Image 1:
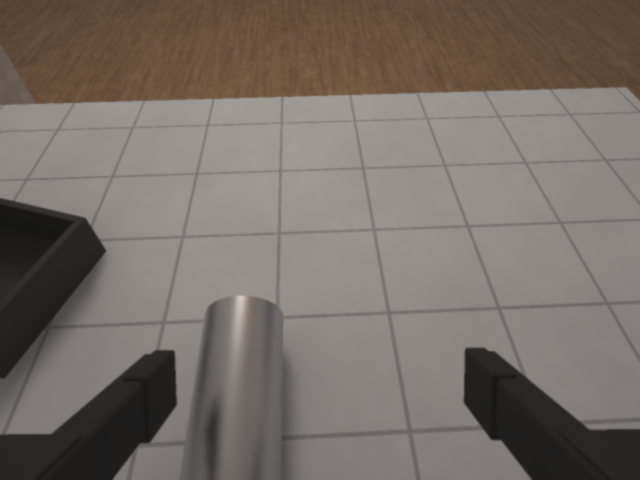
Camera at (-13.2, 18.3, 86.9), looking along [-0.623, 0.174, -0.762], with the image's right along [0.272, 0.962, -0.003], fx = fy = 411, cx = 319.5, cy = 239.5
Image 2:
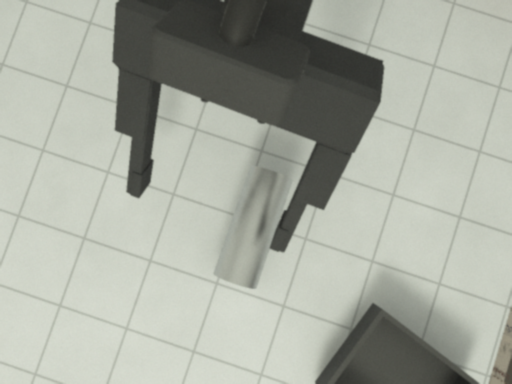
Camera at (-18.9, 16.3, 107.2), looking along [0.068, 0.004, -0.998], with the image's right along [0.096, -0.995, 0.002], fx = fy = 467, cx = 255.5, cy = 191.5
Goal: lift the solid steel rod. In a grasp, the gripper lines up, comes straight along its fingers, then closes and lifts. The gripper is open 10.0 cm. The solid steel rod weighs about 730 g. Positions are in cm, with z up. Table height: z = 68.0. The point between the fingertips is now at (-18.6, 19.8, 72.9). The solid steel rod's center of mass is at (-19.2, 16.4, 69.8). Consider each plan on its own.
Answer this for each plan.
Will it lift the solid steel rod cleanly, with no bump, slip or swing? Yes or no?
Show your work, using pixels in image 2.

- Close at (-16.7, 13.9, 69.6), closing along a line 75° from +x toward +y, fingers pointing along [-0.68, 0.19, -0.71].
Open fingertips: (230, 177) and (346, 221)
Their height above the table: 1.6 cm
Way in: clear.
The fingers overlap it by 2.5 cm from their tips.
Width at the pads: 3.6 cm
Once gripped, the pads press on it head-on.
Weight: about 730 g
Center of mass: (253, 226)
That's more twist than the pads can resist.
Answer: No

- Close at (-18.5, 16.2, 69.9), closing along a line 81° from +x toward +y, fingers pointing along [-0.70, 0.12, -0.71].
Open fingertips: (196, 202) and (317, 234)
Their height above the table: 1.9 cm
Way in: clear.
The fingers overlap it by 3.3 cm from their tips.
Width at the pads: 3.6 cm
Once gripped, the pads press on it about 5° from head-on.
Weight: about 730 g
Center of mass: (253, 226)
The pads can hold that.
Answer: Yes

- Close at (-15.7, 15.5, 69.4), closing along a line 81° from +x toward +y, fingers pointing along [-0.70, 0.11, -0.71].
Open fingertips: (209, 170) and (328, 200)
Their height above the table: 1.4 cm
Way in: clear.
The fingers overlap it by 2.3 cm from their tips.
Width at the pads: 3.7 cm
Once gripped, the pads press on it head-on.
Weight: about 730 g
Center of mass: (253, 226)
That's more twist than the pads can resist.
Answer: No
